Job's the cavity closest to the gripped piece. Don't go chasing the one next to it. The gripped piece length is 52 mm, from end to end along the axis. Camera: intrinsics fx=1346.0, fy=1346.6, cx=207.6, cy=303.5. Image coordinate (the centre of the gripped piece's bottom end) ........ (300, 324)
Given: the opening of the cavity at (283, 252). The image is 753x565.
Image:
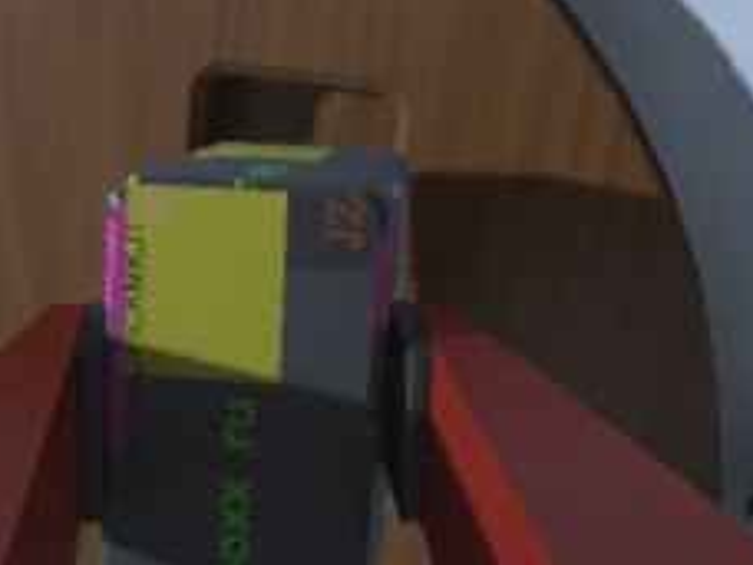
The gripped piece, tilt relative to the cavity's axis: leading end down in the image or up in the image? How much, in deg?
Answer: down, 6 degrees

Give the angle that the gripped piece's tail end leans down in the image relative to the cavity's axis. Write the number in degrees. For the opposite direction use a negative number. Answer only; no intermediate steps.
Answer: -6

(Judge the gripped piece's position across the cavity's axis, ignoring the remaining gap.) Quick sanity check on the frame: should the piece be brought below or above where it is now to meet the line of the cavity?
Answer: Above

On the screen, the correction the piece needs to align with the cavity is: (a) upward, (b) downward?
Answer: (a) upward

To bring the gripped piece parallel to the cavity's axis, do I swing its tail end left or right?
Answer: left

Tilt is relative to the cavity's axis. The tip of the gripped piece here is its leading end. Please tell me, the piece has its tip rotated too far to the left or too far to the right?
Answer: Too far to the left.

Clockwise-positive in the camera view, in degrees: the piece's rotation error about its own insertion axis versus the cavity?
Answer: -4°
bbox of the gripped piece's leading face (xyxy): [204, 147, 404, 496]
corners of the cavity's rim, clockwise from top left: (204, 72), (397, 95), (359, 425), (181, 390)
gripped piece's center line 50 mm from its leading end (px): (239, 423)
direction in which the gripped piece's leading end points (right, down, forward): [0.18, -0.18, 0.97]
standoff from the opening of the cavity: 17 mm
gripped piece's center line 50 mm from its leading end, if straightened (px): (168, 469)
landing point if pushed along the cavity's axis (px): (331, 290)
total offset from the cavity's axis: 9 mm
